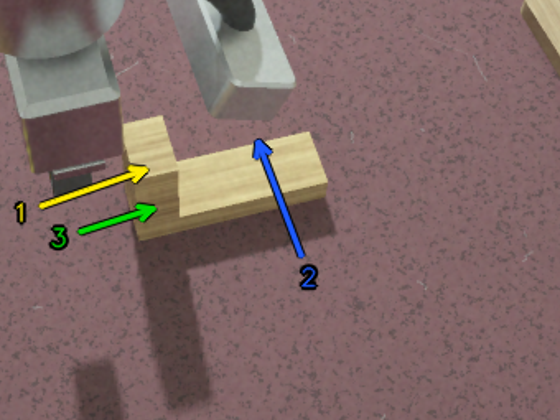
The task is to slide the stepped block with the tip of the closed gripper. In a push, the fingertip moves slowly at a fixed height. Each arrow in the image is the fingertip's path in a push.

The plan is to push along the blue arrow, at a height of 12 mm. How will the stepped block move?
It slides, and turns counterclockwise by about 45° (seen from above).
